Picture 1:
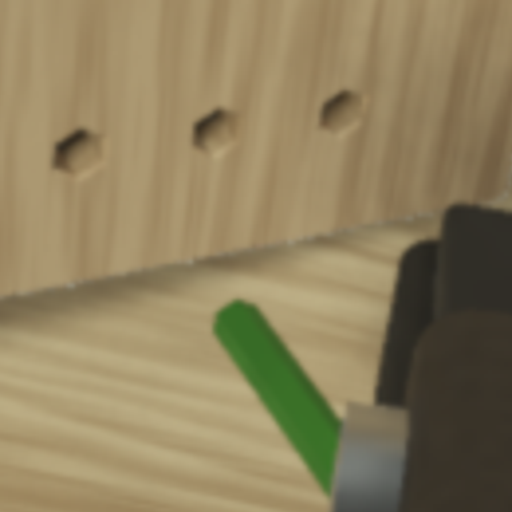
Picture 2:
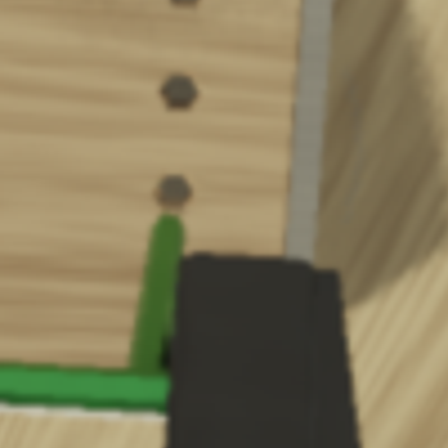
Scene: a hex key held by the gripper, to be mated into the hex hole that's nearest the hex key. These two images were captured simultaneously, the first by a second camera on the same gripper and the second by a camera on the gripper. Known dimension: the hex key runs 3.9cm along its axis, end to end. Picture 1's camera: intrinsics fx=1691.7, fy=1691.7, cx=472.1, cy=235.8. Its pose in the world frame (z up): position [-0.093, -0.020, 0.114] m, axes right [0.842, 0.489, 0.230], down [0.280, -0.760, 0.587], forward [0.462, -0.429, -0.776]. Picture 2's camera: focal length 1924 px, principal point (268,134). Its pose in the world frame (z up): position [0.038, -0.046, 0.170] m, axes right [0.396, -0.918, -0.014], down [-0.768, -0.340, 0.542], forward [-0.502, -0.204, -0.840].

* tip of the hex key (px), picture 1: (232,316)
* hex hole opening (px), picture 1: (80,154)
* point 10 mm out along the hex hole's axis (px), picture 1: (137,238)
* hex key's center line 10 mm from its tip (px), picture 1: (307,420)
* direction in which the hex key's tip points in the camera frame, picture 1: [-0.52, -0.56, 0.65]
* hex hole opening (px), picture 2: (174,192)
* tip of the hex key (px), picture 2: (168,227)
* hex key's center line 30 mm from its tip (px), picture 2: (150,353)
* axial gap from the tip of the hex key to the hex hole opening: 19 mm
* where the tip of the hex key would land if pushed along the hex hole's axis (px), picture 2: (177,168)
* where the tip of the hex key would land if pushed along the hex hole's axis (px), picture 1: (114,151)

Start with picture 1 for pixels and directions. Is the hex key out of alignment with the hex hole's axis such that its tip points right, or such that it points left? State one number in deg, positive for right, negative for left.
0

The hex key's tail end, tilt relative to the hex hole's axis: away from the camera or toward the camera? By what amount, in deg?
0 degrees

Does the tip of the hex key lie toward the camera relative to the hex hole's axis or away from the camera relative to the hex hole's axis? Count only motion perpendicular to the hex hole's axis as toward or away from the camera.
away

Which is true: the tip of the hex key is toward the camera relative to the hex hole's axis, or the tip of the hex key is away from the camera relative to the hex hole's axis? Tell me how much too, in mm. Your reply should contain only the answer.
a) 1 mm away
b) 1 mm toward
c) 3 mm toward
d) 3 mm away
a
